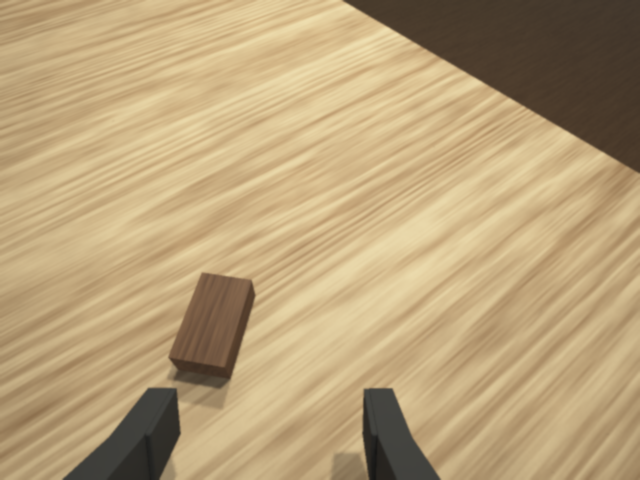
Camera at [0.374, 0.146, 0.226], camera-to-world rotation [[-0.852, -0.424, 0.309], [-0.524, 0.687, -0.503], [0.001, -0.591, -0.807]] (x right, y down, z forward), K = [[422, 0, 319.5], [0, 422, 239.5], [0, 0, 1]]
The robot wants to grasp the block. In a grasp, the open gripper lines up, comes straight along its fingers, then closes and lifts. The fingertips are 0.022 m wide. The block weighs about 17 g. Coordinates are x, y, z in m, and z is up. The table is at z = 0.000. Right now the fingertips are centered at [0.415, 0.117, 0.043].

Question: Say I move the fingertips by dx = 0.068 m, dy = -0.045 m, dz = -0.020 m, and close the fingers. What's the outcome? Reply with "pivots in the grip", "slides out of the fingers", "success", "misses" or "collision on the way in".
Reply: success

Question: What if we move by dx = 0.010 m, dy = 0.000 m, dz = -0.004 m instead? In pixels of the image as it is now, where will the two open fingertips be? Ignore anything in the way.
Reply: [165, 401] and [342, 401]

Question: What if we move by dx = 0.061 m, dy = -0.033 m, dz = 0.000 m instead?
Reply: [133, 285] and [286, 286]
